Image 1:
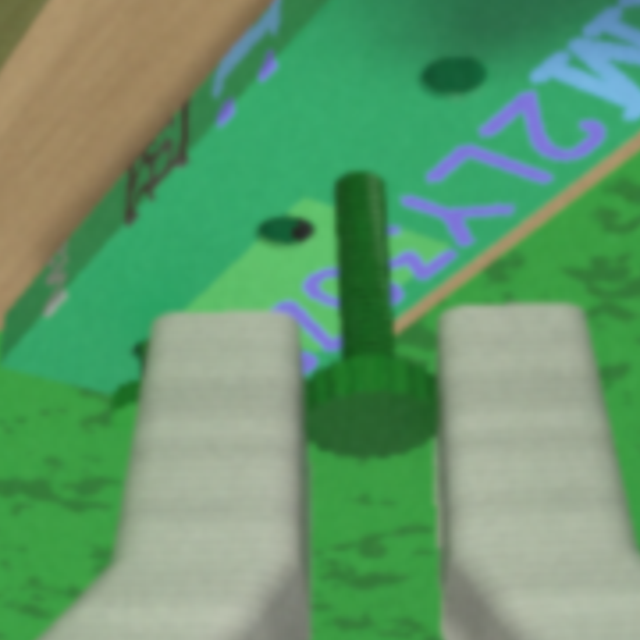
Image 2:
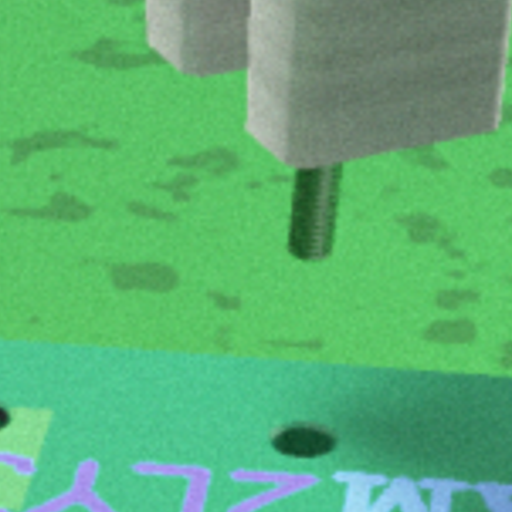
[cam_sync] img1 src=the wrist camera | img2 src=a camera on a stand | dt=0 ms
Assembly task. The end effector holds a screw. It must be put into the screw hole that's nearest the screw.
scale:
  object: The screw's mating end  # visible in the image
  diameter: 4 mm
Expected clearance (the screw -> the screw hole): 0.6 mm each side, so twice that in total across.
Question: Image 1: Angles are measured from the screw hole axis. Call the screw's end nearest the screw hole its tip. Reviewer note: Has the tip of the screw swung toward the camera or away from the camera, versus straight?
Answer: The tip has swung 3.9° away from the camera.
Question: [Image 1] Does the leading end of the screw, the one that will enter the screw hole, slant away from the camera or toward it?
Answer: away
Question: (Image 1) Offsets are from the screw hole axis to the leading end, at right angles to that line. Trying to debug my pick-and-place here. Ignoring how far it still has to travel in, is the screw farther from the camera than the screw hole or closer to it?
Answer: Closer
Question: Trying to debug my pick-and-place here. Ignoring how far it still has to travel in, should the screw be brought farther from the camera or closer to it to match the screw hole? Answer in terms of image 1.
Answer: Farther
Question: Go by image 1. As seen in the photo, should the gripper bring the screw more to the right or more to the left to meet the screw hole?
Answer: It should bring it more to the right.
